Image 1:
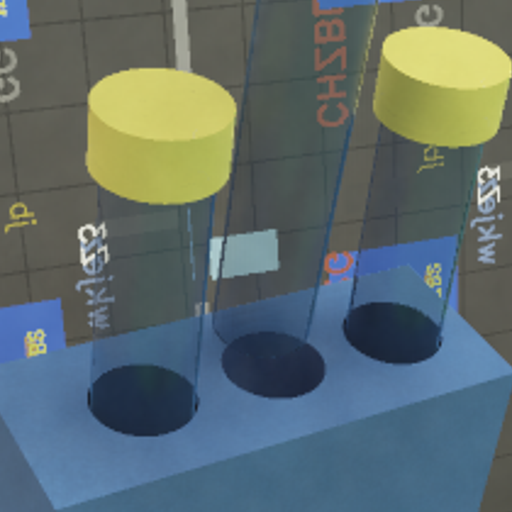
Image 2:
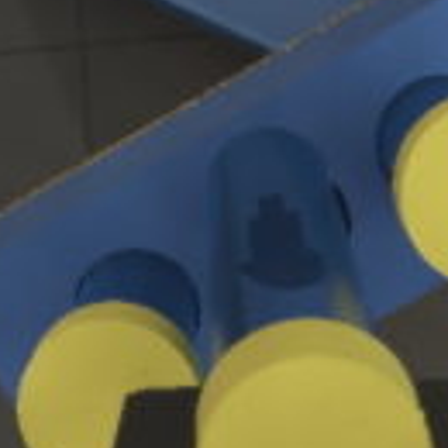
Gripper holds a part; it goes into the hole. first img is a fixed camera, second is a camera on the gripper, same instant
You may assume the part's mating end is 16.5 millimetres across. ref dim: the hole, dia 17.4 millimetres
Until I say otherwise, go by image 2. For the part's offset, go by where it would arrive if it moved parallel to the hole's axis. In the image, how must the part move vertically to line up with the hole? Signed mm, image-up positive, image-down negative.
-5.8 mm

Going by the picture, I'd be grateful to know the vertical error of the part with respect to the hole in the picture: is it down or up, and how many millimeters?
Up, 5.8 mm

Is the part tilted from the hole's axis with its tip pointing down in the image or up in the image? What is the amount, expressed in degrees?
7 degrees up

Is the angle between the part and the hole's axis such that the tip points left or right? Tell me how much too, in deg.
1 degree left
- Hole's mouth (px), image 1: (273, 364)
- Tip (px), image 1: (260, 326)
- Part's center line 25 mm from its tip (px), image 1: (280, 211)
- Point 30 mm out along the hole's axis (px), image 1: (294, 212)
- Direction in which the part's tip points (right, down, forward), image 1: [-0.15, 0.71, 0.68]
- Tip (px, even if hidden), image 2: (268, 187)
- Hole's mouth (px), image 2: (287, 227)
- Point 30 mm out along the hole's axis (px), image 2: (293, 266)
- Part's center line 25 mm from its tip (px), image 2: (276, 239)
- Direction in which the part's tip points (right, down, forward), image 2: [-0.08, -0.39, 0.92]
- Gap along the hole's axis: 3.1 mm
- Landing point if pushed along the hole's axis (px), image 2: (267, 184)
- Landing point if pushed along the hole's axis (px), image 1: (258, 341)

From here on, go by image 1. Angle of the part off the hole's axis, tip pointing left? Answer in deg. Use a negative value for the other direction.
2

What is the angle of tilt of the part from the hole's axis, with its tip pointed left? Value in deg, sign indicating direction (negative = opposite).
2

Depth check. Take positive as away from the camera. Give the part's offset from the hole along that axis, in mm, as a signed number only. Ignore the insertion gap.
+5.6

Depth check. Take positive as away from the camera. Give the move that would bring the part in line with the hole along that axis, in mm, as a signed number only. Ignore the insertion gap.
-5.6
